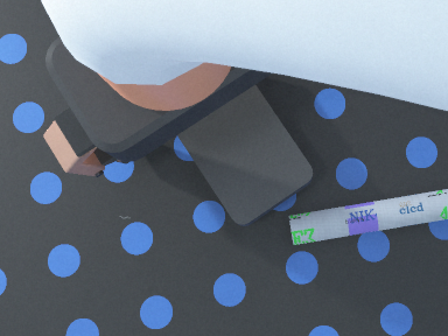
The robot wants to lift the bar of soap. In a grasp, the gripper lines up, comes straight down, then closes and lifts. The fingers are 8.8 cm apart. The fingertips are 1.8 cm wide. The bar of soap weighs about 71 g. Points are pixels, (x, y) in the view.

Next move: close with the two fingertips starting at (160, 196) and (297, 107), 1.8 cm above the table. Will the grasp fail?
No
